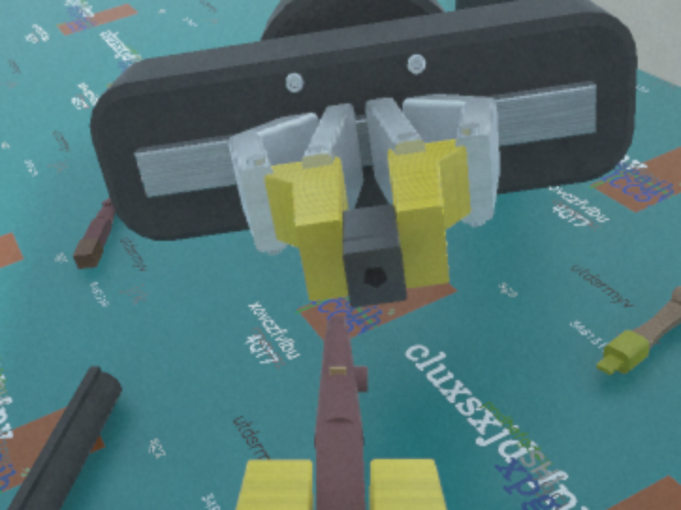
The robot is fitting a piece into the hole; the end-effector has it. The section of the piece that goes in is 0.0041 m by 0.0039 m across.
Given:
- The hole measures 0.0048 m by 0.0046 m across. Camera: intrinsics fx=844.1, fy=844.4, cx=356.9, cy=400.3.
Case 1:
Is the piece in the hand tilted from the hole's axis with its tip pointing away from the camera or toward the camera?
Toward
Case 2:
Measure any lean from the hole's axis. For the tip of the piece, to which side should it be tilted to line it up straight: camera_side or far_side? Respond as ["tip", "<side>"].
["tip", "far_side"]
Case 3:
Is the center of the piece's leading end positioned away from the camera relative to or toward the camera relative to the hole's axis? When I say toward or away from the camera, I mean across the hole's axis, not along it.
Away
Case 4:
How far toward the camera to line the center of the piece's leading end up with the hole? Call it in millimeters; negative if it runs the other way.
5.8
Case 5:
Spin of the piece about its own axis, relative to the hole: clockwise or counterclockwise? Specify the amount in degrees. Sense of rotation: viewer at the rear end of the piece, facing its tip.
Clockwise, 9 degrees
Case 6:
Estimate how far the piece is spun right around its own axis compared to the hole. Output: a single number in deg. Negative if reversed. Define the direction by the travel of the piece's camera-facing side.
9
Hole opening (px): (375, 277)
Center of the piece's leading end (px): (336, 323)
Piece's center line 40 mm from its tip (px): (339, 485)
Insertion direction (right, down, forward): [-0.02, -0.55, 0.83]
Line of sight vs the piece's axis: 39 degrees
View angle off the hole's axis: 25 degrees
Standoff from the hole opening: 6.8 mm
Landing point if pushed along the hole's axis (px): (337, 306)
